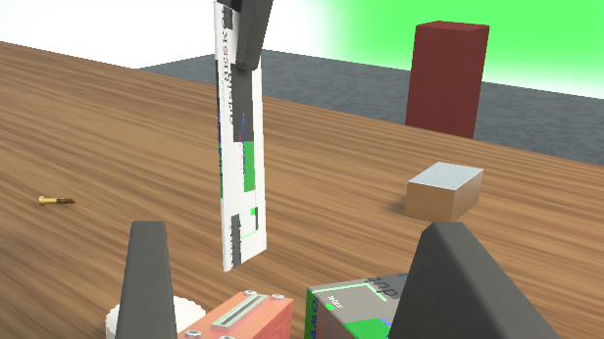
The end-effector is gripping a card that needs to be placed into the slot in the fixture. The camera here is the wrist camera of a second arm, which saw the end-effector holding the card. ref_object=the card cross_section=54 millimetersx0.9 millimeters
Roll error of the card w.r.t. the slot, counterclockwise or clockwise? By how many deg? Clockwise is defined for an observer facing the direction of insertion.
1 degree clockwise
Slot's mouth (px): (242, 308)
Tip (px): (246, 259)
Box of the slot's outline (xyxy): [219, 295, 261, 324]
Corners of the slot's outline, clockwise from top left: (219, 323), (257, 295), (261, 295), (224, 324)
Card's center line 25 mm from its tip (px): (244, 190)
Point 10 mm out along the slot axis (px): (244, 281)
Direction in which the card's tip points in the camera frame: [0.06, 0.98, 0.16]
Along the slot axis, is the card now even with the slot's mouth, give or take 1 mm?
No
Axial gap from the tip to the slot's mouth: 18.1 mm
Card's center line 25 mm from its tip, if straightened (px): (253, 190)
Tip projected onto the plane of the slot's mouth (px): (242, 308)
